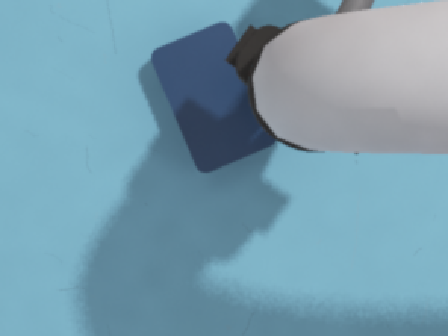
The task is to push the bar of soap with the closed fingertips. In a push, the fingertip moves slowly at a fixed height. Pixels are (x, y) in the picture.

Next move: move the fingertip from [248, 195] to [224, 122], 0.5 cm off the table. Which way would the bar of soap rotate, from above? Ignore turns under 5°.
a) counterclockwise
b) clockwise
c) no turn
c
